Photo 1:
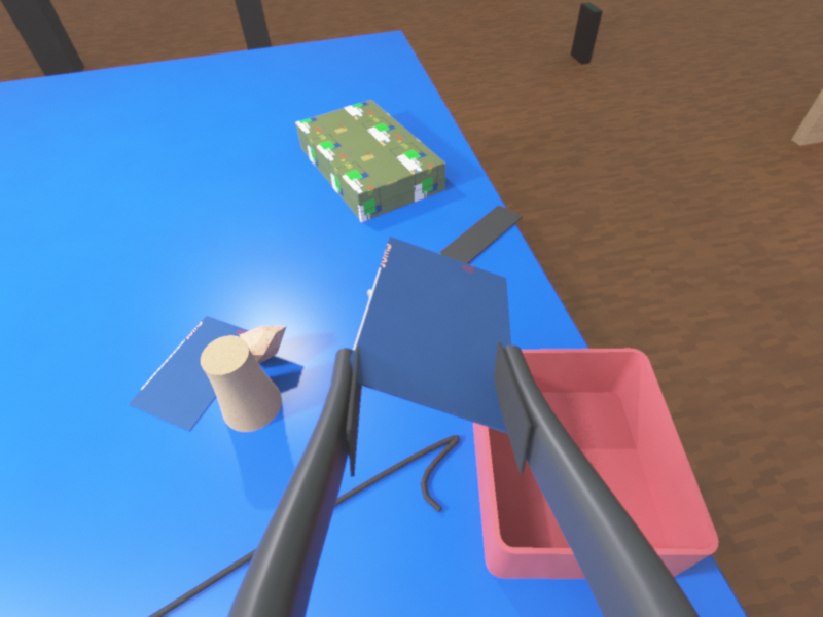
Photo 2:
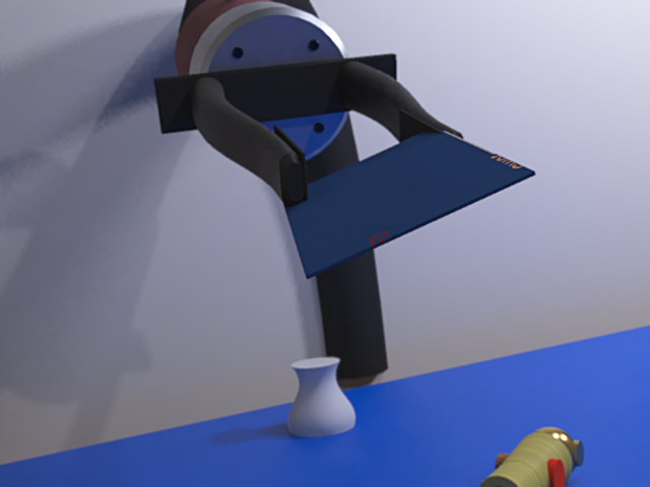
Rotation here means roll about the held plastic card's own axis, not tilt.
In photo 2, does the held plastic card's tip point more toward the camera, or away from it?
toward
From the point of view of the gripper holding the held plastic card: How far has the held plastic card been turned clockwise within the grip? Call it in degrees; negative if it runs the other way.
+18.5
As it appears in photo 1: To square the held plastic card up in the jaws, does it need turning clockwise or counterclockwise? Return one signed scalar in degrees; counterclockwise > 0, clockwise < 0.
+18.5
